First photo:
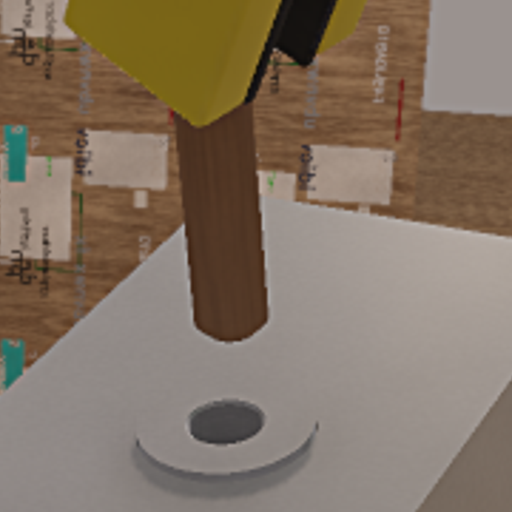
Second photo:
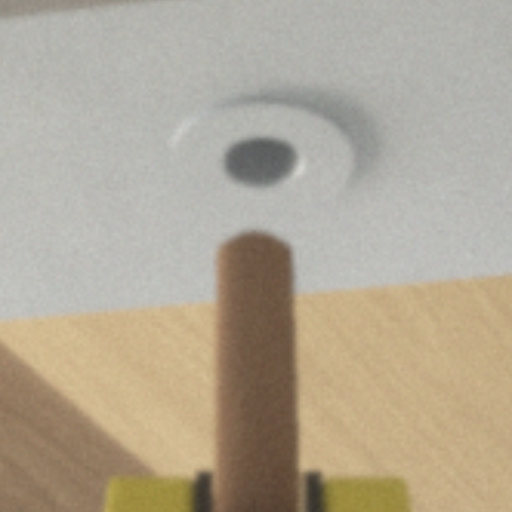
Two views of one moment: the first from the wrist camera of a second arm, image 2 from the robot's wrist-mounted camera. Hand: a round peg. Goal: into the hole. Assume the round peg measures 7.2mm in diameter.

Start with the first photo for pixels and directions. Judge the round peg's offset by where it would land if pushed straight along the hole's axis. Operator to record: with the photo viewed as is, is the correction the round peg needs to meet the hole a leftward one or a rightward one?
Leftward
